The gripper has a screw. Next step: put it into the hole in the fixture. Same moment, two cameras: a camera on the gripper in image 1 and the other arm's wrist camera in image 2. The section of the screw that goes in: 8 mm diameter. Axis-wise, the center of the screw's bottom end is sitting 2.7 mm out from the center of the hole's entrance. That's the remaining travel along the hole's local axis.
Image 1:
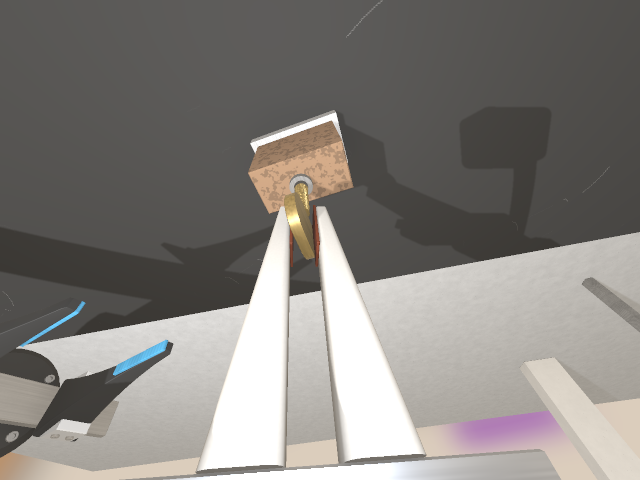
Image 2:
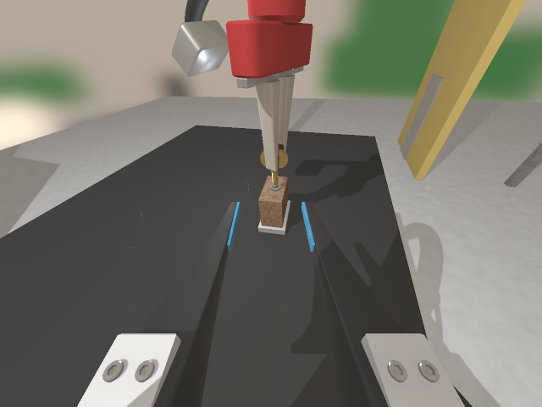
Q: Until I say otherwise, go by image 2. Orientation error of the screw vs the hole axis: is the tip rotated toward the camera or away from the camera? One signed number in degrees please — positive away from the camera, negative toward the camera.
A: 0
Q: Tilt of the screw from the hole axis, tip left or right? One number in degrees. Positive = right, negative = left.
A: 0
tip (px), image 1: (301, 189)
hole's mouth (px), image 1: (301, 187)
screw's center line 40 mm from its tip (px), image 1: (302, 230)
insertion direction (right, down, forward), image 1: [-0.06, -0.61, 0.79]
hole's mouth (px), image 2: (275, 186)
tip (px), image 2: (275, 184)
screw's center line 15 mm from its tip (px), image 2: (274, 174)
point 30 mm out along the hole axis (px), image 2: (274, 166)
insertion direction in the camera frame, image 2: [0.05, 0.75, 0.65]
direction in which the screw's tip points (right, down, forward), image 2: [0.05, 0.75, 0.66]
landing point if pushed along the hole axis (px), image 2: (275, 186)
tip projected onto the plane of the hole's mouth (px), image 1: (301, 187)
